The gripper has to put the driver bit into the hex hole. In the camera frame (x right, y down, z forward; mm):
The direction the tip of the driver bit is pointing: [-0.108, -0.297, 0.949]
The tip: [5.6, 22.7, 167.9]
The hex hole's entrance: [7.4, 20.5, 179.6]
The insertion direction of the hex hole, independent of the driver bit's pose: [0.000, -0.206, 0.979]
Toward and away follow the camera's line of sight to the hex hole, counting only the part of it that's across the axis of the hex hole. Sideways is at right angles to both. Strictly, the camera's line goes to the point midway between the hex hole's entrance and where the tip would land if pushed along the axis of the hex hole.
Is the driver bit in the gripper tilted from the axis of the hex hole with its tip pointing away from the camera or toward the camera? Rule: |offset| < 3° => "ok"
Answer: Toward

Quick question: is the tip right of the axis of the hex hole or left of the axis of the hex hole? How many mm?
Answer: Left, 1.7 mm

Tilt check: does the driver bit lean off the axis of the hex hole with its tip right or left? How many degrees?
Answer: Left, 6°

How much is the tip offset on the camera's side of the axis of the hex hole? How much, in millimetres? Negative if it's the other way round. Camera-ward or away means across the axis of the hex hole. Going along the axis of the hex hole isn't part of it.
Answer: 0.5
